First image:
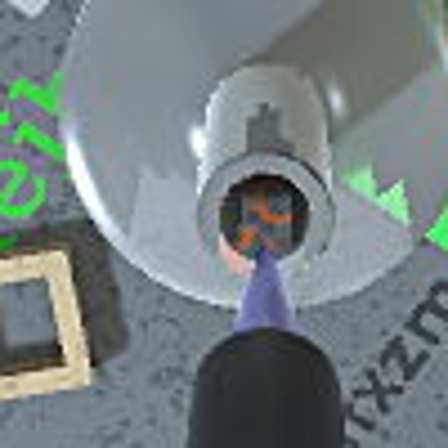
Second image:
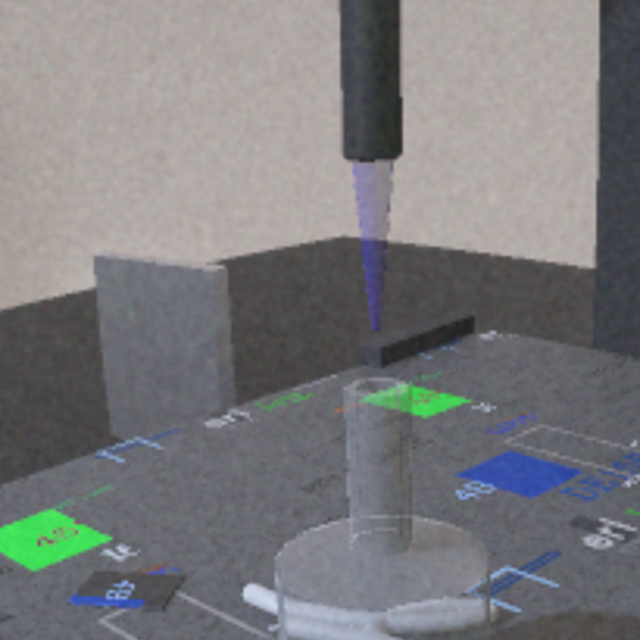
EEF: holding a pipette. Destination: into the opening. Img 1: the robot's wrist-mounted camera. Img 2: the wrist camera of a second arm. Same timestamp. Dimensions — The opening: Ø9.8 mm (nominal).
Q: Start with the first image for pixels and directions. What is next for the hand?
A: It's lined up and straight, so slide it straight in.
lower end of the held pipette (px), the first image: (265, 253)
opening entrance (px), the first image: (265, 217)
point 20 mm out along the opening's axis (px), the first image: (264, 279)
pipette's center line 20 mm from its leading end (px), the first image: (265, 322)
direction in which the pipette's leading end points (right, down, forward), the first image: [0.00, -0.28, 0.96]
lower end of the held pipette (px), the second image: (376, 330)
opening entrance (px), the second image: (377, 386)
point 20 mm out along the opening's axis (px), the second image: (375, 298)
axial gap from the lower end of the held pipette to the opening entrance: 12.8 mm
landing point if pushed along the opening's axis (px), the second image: (377, 385)
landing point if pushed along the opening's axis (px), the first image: (265, 215)
